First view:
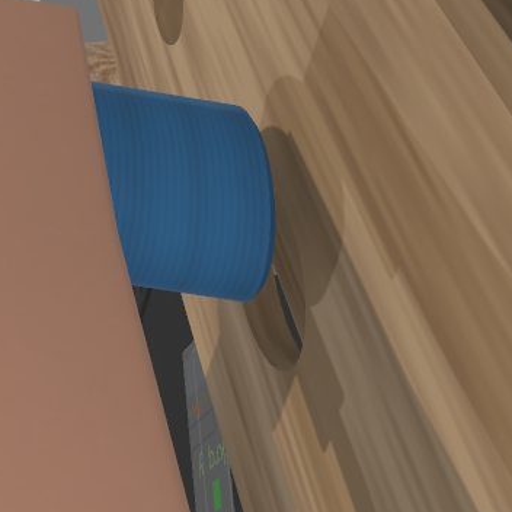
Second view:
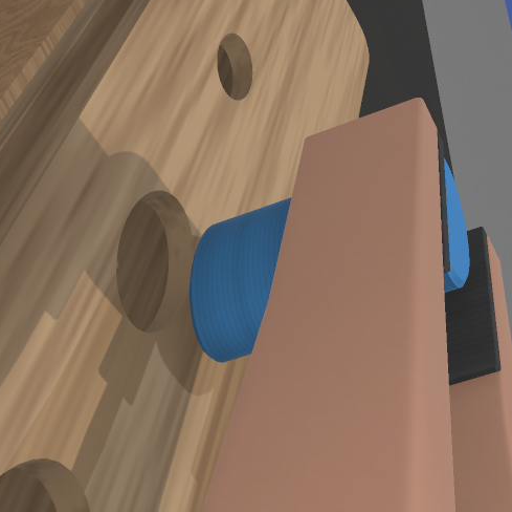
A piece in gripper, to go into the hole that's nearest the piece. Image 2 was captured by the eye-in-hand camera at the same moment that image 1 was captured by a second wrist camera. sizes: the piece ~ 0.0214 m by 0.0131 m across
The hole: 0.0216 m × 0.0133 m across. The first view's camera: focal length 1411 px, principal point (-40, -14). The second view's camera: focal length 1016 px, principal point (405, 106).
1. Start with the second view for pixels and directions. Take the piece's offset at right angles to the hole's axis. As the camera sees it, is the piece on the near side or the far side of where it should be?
the far side
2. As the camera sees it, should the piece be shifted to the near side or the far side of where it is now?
the near side
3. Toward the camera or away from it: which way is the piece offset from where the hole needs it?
Away
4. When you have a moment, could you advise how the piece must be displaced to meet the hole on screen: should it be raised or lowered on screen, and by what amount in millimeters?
Raised, 6.1 mm
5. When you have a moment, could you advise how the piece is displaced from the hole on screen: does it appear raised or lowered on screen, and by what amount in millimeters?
Lowered, 6.1 mm
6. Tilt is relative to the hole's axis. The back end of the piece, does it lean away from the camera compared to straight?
Yes
